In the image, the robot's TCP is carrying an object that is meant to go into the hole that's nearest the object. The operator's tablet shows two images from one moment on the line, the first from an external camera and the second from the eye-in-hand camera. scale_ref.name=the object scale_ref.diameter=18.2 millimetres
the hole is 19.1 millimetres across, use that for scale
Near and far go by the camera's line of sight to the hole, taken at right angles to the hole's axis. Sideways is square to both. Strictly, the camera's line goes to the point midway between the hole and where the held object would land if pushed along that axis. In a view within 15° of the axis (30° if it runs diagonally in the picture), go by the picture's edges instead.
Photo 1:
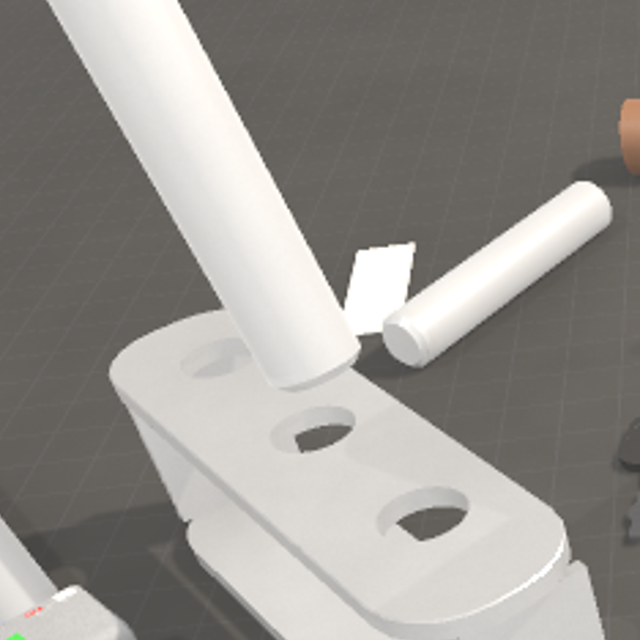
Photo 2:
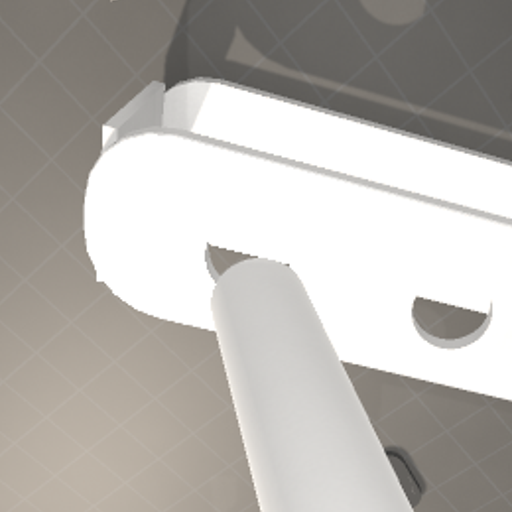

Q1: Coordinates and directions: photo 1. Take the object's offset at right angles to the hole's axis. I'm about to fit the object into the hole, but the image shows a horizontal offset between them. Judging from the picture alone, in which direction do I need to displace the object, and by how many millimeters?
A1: Right, 9 mm.
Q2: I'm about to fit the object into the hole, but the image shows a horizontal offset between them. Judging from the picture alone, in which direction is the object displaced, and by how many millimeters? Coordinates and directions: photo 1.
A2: Left, 9 mm.
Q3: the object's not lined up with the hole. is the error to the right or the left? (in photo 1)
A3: to the left
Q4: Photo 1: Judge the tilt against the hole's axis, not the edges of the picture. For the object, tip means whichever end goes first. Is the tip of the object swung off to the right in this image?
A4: Yes.
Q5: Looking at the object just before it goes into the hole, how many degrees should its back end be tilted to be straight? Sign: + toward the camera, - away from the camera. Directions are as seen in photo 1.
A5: +14°
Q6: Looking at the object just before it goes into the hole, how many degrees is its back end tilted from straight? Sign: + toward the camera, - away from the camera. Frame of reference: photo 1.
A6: -14°
